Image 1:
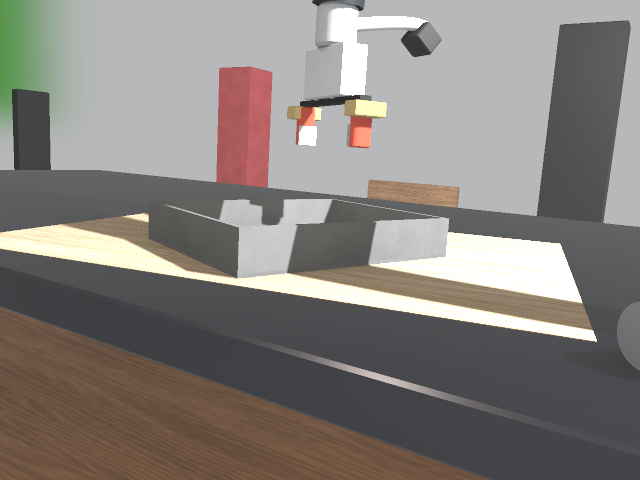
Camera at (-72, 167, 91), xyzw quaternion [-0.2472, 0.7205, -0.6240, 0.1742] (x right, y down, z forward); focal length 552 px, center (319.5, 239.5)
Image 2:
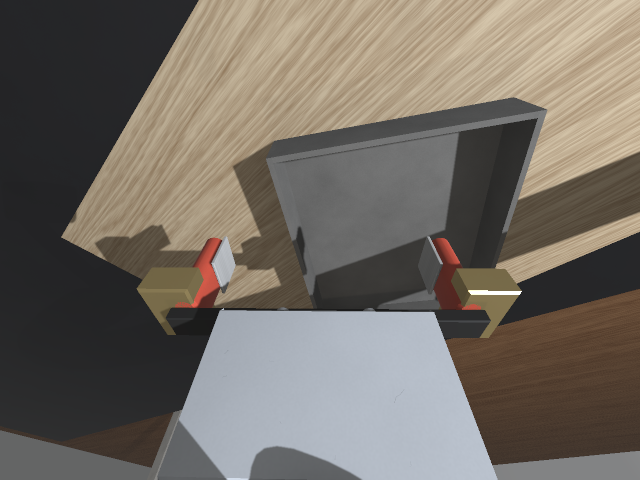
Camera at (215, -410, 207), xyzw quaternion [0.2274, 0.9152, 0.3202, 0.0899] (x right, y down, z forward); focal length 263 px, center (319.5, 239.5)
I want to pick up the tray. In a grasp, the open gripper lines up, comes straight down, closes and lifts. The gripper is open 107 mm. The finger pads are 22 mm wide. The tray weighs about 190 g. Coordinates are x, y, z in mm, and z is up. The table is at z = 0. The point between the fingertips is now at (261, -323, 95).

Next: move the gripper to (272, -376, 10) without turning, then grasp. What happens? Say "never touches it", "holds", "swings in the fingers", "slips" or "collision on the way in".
collision on the way in
